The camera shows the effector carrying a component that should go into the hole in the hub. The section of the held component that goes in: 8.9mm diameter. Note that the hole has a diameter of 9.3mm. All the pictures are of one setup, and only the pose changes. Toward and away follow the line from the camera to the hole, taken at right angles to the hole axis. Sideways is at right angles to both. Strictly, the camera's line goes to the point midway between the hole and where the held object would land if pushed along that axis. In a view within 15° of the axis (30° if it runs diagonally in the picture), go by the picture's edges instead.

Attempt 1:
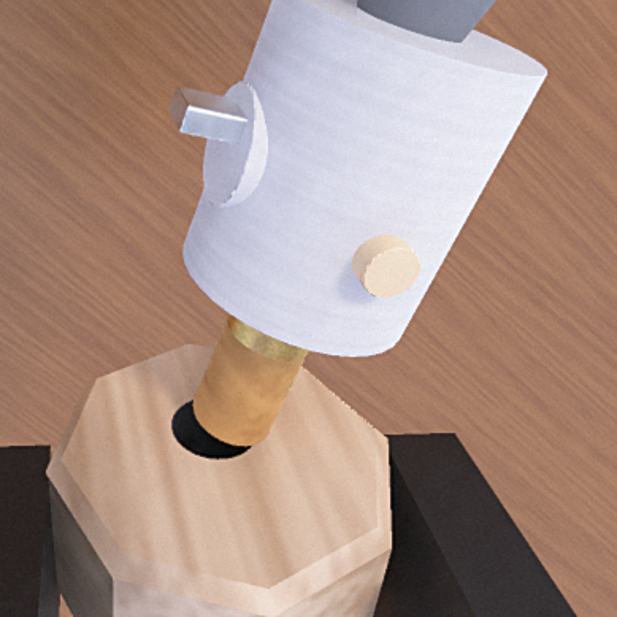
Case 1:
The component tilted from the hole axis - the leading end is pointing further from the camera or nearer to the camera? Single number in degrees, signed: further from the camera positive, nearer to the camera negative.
-5

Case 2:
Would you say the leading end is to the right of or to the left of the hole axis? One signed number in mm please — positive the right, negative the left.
1.6

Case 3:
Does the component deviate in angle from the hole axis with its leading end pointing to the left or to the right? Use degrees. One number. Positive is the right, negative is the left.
-15
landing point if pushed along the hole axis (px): (229, 426)

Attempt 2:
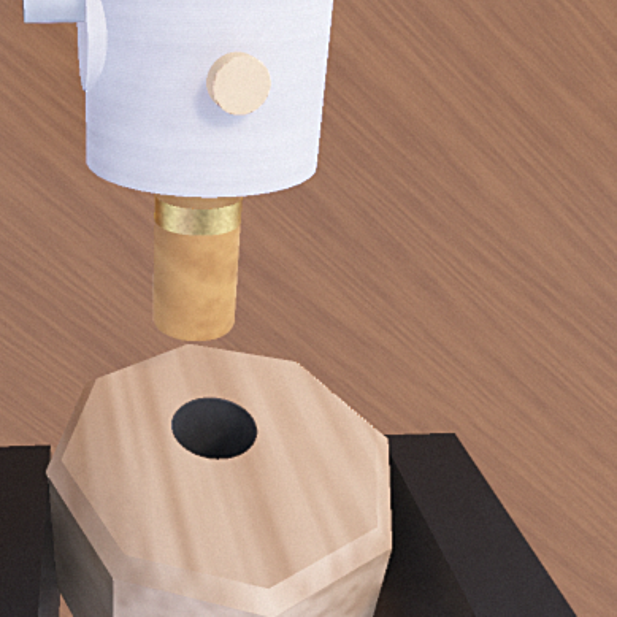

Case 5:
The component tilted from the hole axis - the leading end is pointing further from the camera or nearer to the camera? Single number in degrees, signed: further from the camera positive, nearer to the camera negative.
-8

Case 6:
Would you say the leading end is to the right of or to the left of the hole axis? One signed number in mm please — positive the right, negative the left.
-3.1

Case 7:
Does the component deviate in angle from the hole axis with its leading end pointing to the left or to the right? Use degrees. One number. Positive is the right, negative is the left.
1
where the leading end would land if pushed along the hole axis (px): (188, 398)

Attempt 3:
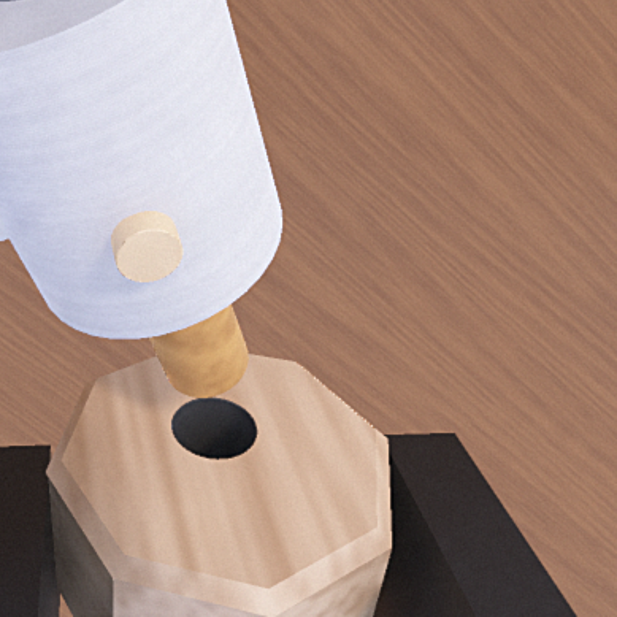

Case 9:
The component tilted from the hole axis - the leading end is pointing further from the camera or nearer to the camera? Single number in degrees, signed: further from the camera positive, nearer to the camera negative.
13

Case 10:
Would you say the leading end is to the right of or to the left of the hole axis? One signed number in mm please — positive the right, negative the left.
-1.2

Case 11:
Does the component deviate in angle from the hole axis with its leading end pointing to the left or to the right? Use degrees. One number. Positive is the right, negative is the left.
17
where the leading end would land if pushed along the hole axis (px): (202, 429)

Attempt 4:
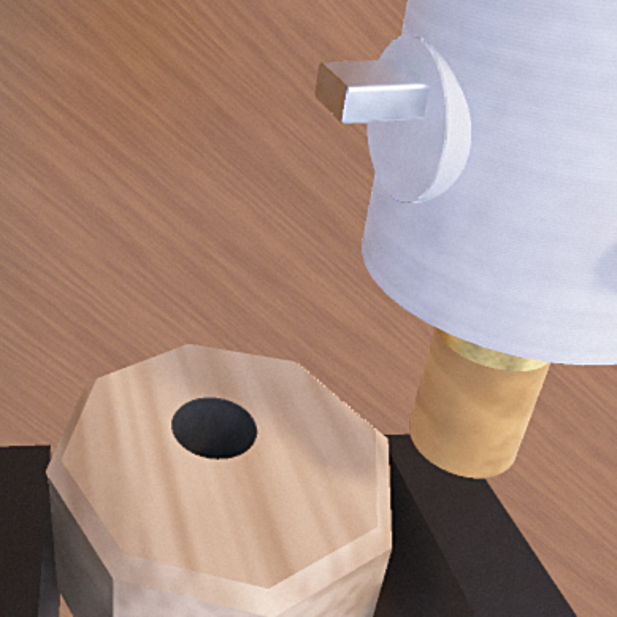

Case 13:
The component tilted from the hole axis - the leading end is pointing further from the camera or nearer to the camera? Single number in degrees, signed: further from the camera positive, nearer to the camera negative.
0

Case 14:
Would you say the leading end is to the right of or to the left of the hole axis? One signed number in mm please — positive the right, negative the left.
23.2

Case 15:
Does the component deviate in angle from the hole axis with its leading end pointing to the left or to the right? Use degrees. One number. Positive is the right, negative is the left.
0
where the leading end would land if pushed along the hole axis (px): (433, 526)

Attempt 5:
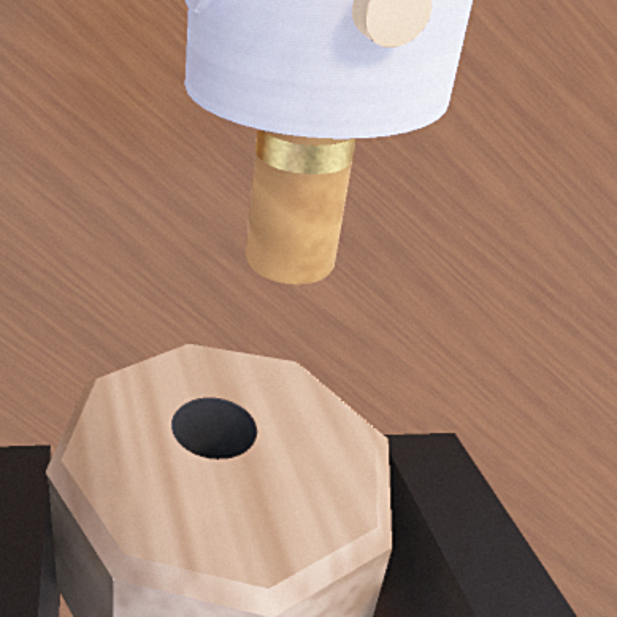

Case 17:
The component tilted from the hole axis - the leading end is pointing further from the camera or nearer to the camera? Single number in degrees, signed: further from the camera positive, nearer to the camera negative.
0

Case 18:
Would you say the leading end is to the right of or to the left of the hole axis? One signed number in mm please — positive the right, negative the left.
5.9

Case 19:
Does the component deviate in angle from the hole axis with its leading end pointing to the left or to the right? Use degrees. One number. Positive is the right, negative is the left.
0
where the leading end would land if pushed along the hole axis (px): (269, 408)

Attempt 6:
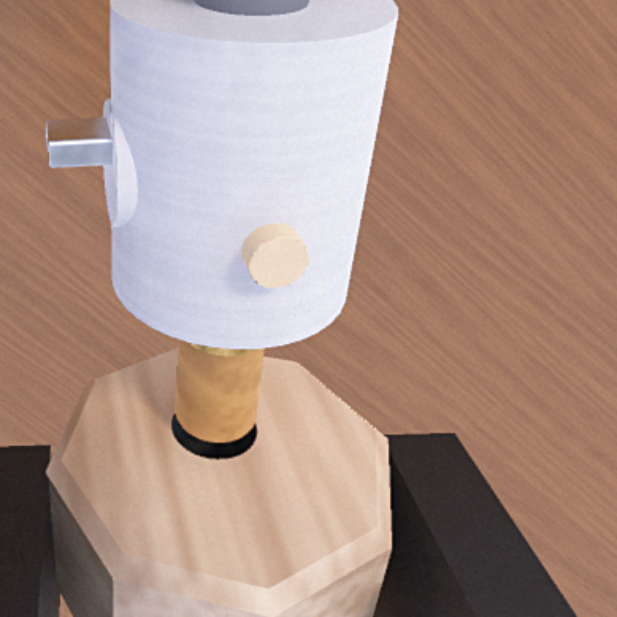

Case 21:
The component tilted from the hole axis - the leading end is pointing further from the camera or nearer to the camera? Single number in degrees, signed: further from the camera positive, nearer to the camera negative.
0

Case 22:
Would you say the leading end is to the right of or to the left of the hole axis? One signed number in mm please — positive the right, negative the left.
0.0

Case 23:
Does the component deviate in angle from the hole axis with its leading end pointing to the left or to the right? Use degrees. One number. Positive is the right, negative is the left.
0
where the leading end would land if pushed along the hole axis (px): (214, 426)
